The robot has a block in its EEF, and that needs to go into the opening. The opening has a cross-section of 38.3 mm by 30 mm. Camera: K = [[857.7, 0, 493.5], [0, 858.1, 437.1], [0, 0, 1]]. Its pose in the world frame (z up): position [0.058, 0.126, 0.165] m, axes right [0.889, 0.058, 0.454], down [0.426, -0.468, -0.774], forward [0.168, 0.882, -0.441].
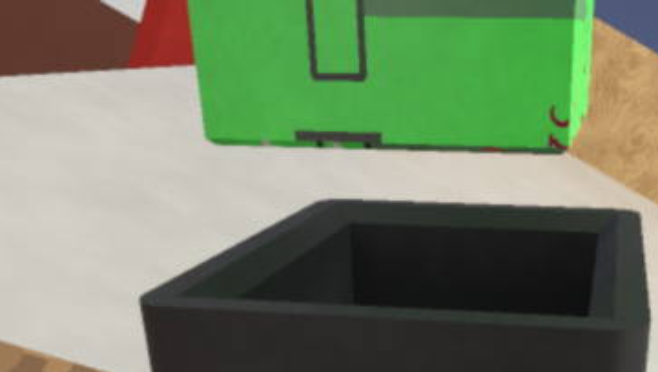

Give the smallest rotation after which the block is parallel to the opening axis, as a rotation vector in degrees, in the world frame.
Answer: [0, 0, 0]
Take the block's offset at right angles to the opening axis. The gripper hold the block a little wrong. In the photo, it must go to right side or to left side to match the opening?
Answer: Right side
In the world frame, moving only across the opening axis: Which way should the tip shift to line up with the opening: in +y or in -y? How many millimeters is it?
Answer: +y, 2.7 mm
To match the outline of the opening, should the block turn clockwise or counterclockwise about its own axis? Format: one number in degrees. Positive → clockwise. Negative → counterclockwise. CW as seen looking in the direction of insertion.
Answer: 0
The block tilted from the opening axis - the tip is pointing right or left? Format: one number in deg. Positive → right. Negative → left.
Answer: 0
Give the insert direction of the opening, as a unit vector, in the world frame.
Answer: [0.45, -0.05, -0.89]
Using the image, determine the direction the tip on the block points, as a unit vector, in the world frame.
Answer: [0.45, -0.05, -0.89]
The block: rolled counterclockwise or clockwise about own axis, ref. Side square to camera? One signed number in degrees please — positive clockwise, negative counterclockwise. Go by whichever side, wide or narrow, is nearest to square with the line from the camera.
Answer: 12
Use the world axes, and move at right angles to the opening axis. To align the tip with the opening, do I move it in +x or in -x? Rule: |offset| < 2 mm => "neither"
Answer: neither
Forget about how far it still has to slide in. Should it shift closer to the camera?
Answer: No
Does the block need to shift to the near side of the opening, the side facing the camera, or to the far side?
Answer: far
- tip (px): [431, 127]
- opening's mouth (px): [440, 245]
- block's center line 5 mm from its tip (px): [430, 66]
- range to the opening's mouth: 8.6 cm
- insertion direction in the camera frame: [-0.01, 0.91, 0.42]
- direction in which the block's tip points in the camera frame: [-0.01, 0.91, 0.42]
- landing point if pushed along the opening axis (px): [433, 252]
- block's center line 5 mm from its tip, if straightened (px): [430, 66]
